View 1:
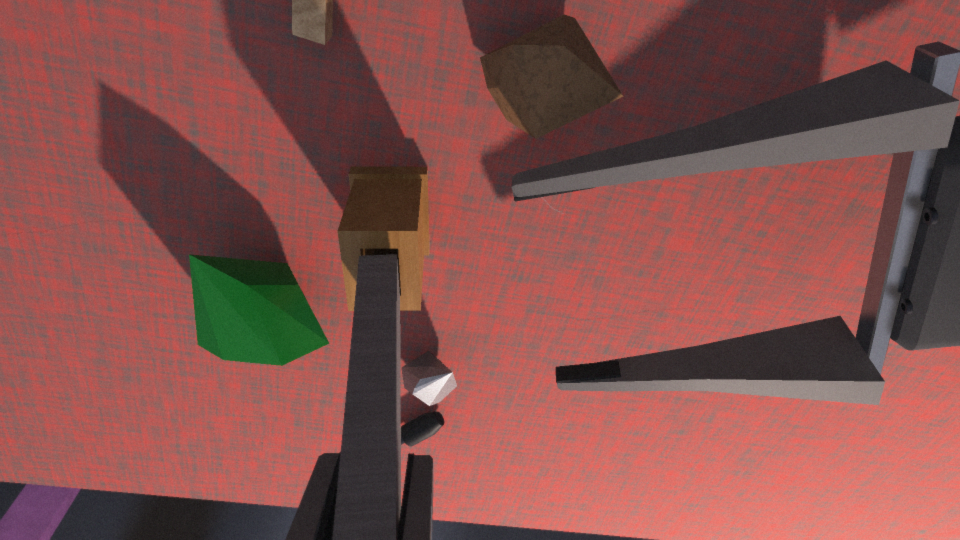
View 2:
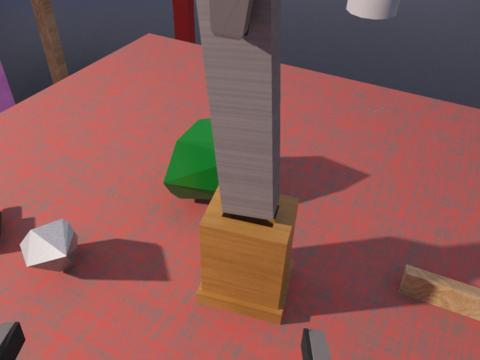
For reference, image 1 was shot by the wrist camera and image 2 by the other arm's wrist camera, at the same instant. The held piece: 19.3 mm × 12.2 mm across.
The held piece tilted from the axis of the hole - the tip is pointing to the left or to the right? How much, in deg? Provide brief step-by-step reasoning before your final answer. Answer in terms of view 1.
Tip at x=380, y=278
50 mm back along its center line: x=375, y=397
If it were straight, that would be at x=361, y=388
The difference has a component of 15.5 px to the right
At about 3.86 px/mm, that's 15.5 / 3.86 = 4.0 mm
Its rear end leans asin(4.0 / 50) = 5° that way, so its tip points to the left
Answer: Left, 5 degrees
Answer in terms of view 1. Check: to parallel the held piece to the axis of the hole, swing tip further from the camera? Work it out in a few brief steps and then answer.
If it were straight, the held piece would be seen about 36° from end-on
It's seen about 39° from end-on
Its rear end leans 39 - 36 = 3° further from the camera, so its tip points nearer to the camera
Answer: Yes
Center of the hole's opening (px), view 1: x=381, y=272
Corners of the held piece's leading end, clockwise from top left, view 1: x=358, y=255, x=396, y=254, x=400, y=298, x=364, y=300
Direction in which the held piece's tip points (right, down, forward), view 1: [-0.10, -0.62, 0.78]
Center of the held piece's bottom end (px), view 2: x=251, y=204
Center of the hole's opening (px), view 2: x=250, y=210
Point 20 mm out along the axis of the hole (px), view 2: x=253, y=169
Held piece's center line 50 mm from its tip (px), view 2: x=244, y=87
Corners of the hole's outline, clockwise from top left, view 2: x=230, y=195, x=279, y=205, x=272, y=227, x=221, y=216
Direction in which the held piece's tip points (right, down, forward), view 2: [0.07, 0.74, 0.67]
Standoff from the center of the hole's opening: 3.2 mm
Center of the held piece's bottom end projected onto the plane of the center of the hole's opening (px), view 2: x=251, y=210
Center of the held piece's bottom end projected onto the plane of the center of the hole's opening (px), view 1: x=381, y=272
